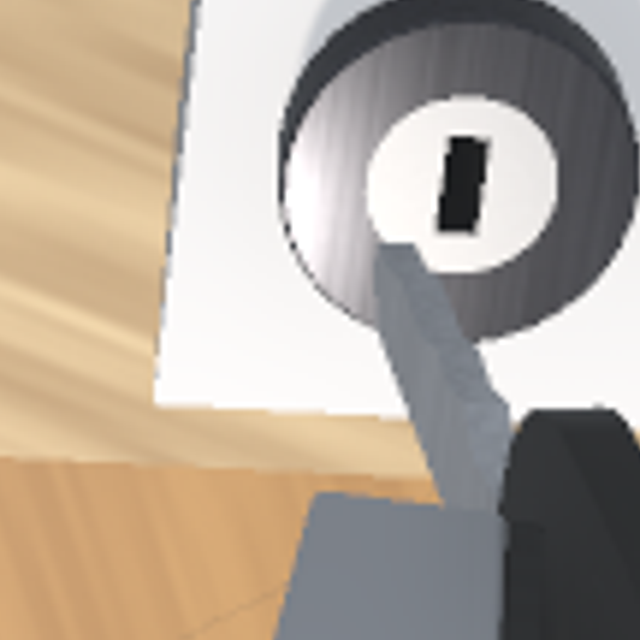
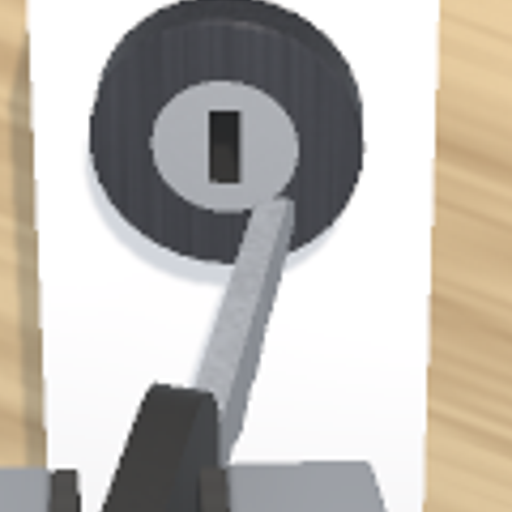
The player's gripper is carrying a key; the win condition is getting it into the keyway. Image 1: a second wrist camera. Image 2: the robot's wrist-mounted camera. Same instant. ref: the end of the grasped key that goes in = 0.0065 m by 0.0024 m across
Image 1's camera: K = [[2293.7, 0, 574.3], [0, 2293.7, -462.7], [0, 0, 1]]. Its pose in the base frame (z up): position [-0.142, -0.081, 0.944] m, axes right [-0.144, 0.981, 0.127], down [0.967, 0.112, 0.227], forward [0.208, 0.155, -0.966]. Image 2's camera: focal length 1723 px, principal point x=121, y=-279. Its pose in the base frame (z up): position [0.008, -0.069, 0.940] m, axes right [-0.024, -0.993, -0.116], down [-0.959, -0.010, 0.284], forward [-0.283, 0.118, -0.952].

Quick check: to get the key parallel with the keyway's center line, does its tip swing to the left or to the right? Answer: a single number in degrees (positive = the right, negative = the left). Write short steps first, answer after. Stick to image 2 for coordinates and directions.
Tip at x=279, y=210
30 mm back along its center line: x=196, y=482
If it were straight, that would be at x=266, y=472
The difference has a component of 68.5 px to the left
At about 15.75 px/mm, that's 68.5 / 15.75 = 4.3 mm
Its rear end leans asin(4.3 / 30) = 8° that way, so its tip points to the right
=> -8
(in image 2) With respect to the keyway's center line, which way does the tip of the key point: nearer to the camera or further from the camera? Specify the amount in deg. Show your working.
If it were straight, the key would be seen about 32° from end-on
It's seen about 36° from end-on
Its rear end leans 36 - 32 = 4° further from the camera, so its tip points nearer to the camera
=> Nearer, 4°
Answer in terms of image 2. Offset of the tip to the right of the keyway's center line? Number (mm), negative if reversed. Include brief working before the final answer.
Tip at x=279, y=210, keyway at x=224, y=146
Gap along the axis ≈ 9.5 mm
Pushed straight in, it lands at x=282, y=149
Its miss has a component of 58.1 px to the right
Scale that way ≈ 11.76 px/mm
Offset = 58.1 / 11.76 = 4.9 mm
=> 4.9
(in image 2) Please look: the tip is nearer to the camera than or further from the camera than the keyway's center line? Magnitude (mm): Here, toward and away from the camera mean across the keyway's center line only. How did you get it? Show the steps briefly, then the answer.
Image 2: tip at x=279, y=210, keyway at x=224, y=146
Image 1: tip at x=394, y=258, keyway at x=462, y=185
Let g be the gap along the axis, d the offset away from image 2's camera, and s the offset to the right in image 2
s ≈ 4.9 mm
In image 2 it looks 4.3 mm out along the axis: 0.51 g + 0.86 d - 0.03 s = 4.3
In image 1 it looks 3.5 mm out along the axis: 0.49 g - 0.82 d - 0.3 s = 3.5
Solving: g = 9.4 mm, d = -0.4 mm
=> Nearer, 0.4 mm
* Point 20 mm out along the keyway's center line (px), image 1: x=490, y=362
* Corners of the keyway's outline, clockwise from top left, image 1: x=448, y=135, x=491, y=138, x=476, y=235, x=434, y=232
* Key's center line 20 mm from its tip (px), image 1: x=471, y=445
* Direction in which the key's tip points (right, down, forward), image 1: [-0.28, -0.20, 0.94]
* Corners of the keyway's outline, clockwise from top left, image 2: x=208, y=110, x=240, y=111, x=241, y=183, x=208, y=182
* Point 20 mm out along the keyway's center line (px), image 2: x=208, y=286
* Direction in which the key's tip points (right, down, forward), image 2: [0.26, -0.32, 0.91]
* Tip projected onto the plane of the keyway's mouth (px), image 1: x=386, y=180
